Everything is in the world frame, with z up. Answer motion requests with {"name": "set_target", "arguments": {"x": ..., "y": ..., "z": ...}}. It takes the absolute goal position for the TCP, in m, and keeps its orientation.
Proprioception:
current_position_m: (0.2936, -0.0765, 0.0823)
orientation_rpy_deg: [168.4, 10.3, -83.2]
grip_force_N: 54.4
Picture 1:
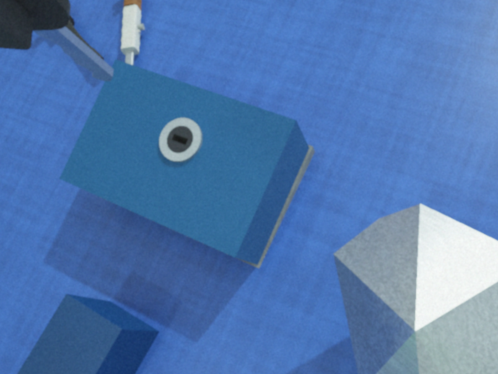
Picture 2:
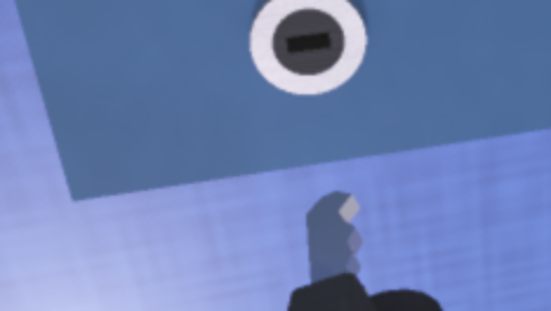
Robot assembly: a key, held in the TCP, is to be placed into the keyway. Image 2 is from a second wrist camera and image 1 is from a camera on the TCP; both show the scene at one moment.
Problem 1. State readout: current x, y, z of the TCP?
(0.2936, -0.0765, 0.0823)
